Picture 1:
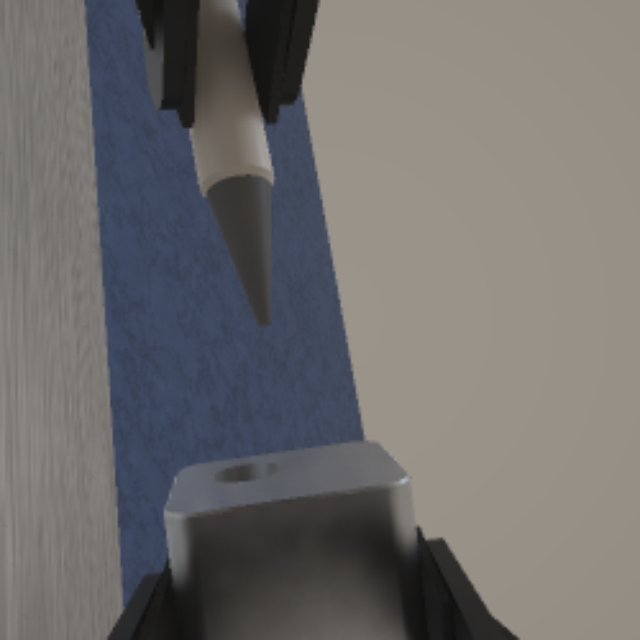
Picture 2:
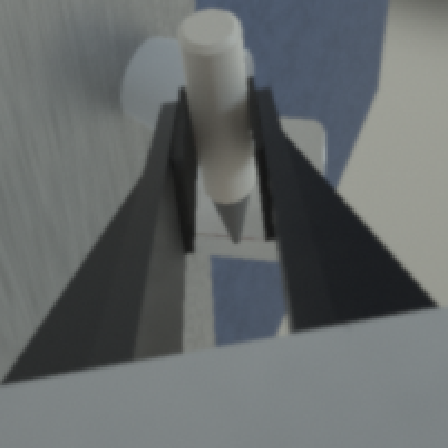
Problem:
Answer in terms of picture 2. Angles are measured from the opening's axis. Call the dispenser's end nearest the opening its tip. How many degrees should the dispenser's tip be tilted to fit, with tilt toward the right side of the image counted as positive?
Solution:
-2°
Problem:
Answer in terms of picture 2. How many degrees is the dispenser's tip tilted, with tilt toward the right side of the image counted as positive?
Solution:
2°
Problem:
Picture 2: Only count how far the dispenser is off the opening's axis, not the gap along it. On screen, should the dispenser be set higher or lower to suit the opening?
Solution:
higher
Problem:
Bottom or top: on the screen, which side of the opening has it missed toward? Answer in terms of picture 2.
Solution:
bottom
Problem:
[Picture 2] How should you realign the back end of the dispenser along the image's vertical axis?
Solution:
Tilt it down
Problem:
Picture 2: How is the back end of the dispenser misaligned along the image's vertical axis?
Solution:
Tilted up
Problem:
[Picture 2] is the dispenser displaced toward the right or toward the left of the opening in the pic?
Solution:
toward the right
